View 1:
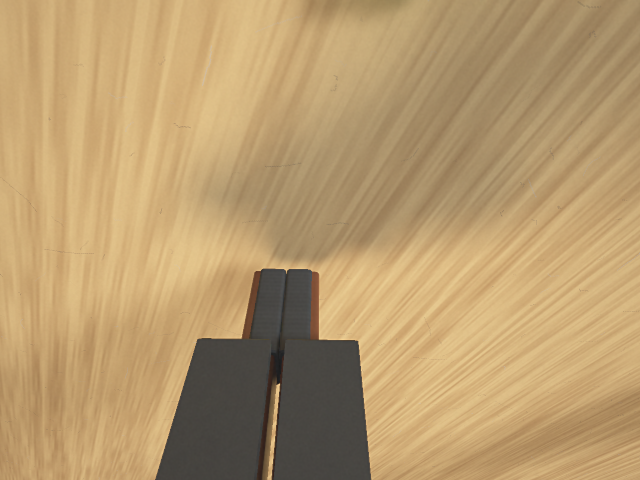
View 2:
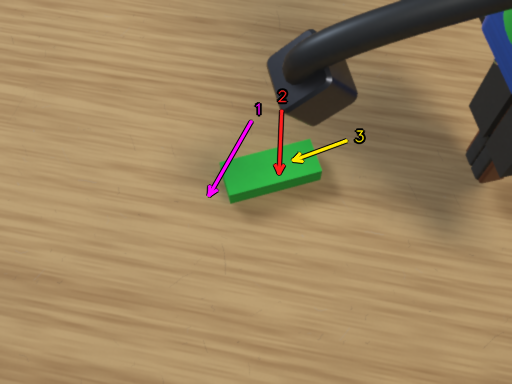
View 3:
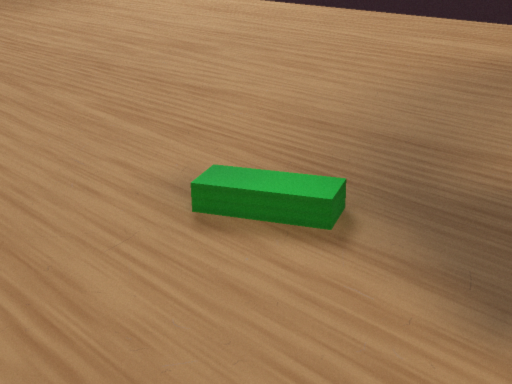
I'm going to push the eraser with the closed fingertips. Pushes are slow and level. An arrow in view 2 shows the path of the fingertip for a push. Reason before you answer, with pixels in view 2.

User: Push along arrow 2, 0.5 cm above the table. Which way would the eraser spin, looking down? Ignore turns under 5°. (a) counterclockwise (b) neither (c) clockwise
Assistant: Center of mass: (270, 171)
Path: (281, 110) to (279, 173)
Looking along the push, its line passes 0.5 cm left of the center of mass.
Pushing on the left turns it clockwise.
Answer: c
